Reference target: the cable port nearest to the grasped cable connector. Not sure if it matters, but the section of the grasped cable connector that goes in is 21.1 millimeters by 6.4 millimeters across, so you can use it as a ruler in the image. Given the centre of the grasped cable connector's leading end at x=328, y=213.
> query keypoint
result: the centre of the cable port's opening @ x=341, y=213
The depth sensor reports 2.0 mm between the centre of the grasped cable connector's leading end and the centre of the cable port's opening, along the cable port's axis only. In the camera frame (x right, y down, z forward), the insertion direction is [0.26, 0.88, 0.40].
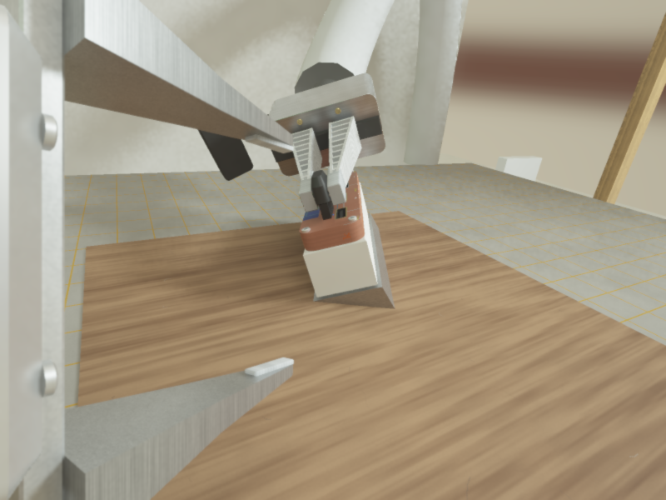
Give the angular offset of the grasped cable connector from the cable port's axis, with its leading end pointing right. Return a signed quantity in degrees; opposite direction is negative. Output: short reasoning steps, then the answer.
Leading end at x=328, y=213
30 mm back along its center line: x=317, y=174
If it were straight, that would be at x=317, y=174
The difference has a component of 0.2 px left
At about 1.44 px/mm, that's 0.2 / 1.44 = 0.1 mm
Its back end leans asin(0.1 / 30) = 0° that way
=> 0
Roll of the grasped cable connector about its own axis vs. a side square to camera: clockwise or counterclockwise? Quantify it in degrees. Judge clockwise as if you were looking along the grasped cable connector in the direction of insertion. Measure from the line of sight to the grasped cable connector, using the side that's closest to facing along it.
clockwise, 11 deg
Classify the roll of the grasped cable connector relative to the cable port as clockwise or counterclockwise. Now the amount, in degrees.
clockwise, 3 deg
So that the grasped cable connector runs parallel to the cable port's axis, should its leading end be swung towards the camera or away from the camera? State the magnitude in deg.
towards, 2 deg
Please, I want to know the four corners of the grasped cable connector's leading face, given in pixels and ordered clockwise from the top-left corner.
x=325, y=209, x=334, y=207, x=331, y=218, x=323, y=220
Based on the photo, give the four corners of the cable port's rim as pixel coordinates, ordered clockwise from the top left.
x=336, y=209, x=345, y=207, x=345, y=216, x=335, y=219
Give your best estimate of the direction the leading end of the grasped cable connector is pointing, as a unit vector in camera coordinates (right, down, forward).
[0.27, 0.86, 0.44]
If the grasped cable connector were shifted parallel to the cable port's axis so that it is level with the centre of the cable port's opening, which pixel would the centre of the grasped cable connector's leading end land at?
x=329, y=216
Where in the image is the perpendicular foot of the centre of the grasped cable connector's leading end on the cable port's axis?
x=340, y=210
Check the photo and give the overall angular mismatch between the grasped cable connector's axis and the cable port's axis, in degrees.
2 deg
